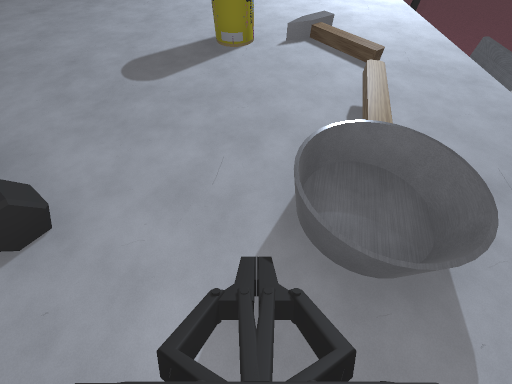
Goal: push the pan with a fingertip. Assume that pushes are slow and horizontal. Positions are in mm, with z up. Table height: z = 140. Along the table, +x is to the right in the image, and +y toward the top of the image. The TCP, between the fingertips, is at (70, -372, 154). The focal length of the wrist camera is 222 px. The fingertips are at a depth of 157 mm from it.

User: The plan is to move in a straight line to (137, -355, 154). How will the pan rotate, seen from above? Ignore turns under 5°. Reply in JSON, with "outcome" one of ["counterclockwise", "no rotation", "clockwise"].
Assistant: {"outcome": "counterclockwise"}
